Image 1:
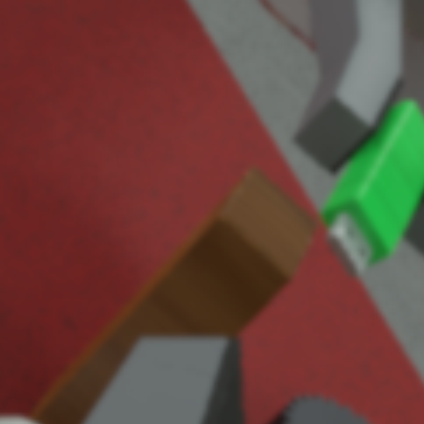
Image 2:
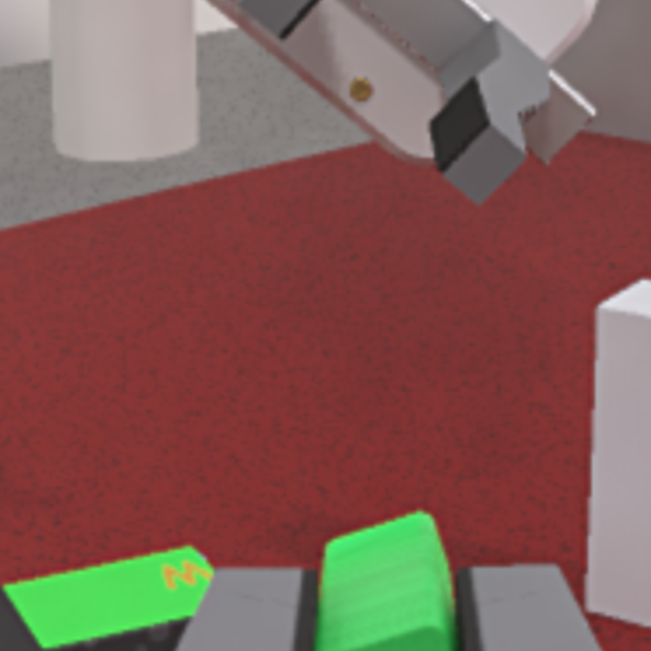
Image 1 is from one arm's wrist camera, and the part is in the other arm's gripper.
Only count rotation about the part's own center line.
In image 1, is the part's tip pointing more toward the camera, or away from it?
toward
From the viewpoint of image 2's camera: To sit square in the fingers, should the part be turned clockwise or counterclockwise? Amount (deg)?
clockwise, 18°
